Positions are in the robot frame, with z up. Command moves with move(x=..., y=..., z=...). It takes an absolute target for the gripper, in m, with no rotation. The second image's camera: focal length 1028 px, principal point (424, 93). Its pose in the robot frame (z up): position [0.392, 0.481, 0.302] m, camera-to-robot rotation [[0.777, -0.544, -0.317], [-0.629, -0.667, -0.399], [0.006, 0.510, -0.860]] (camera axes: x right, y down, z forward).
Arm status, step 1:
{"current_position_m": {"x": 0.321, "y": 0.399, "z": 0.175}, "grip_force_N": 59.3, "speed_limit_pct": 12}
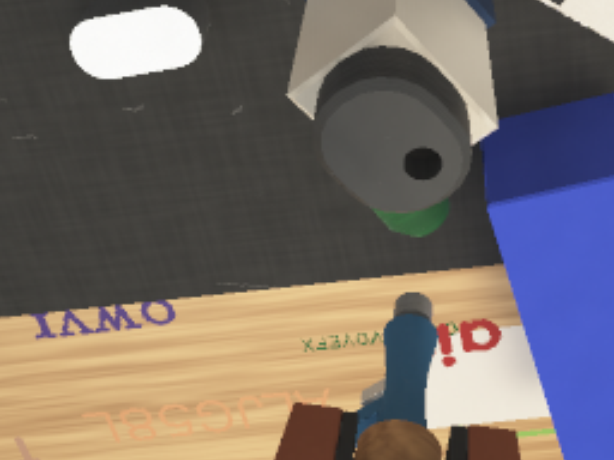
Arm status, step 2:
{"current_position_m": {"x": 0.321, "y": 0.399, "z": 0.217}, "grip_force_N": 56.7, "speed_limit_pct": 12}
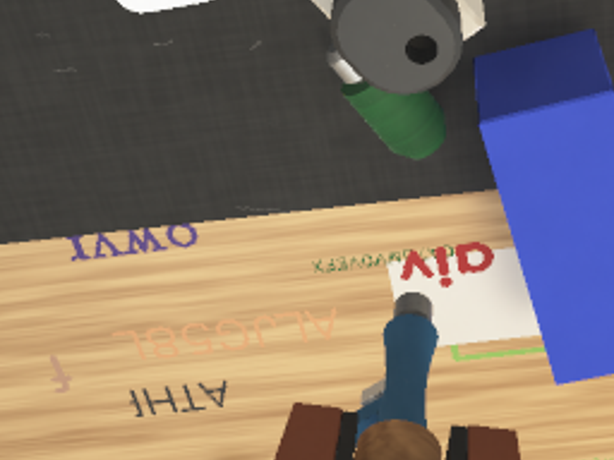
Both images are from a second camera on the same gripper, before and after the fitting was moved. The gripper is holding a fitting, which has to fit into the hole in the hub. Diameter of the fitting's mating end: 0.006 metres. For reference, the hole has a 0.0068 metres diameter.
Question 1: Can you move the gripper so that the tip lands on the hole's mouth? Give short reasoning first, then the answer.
Now at {"x": 0.321, "y": 0.399, "z": 0.217}
Move by {"x": 0.007, "y": 0.006, "z": -0.067}
x: 0.321 + 0.007 = 0.328
y: 0.399 + 0.006 = 0.405
z: 0.217 - 0.067 = 0.150
Answer: move(x=0.328, y=0.405, z=0.150)
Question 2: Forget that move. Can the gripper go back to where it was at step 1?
move(x=0.321, y=0.399, z=0.175)
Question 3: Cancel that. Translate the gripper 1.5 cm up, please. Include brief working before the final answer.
Now at {"x": 0.321, "y": 0.399, "z": 0.217}
Move by {"x": 0.000, "y": 0.000, "z": 0.015}
x: 0.321 + 0.000 = 0.321
y: 0.399 + 0.000 = 0.399
z: 0.217 + 0.015 = 0.232
Answer: move(x=0.321, y=0.399, z=0.232)
